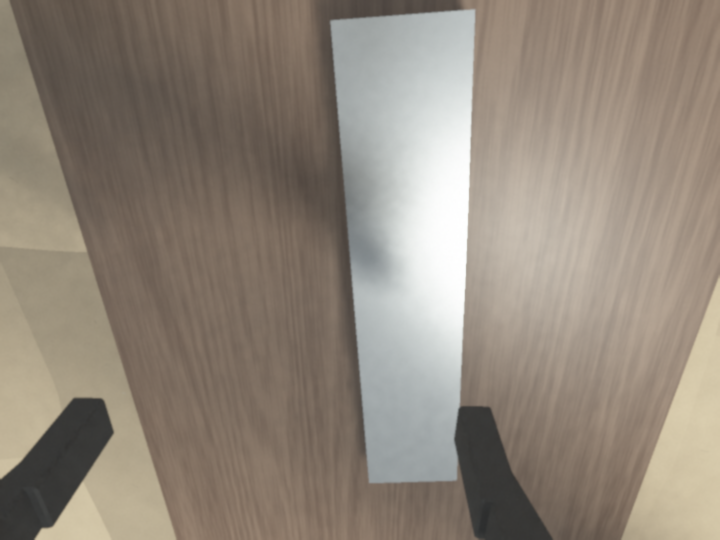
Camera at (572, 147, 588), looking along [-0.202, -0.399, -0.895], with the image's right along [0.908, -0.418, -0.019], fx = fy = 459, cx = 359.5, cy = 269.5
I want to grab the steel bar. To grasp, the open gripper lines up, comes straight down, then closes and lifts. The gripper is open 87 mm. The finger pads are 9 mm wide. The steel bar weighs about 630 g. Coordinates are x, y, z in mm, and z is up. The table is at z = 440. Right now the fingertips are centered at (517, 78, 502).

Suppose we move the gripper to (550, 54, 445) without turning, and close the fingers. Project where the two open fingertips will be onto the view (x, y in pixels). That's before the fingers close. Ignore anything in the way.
(300, 321) and (535, 326)

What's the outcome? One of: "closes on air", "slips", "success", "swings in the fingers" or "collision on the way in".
success

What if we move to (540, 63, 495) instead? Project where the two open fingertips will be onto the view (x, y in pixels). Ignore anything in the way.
(227, 410) and (550, 417)

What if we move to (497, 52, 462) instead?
(169, 401) and (409, 406)

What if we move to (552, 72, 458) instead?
(273, 298) and (539, 303)

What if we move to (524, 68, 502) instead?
(155, 434) and (493, 442)

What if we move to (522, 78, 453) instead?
(192, 308) and (444, 312)
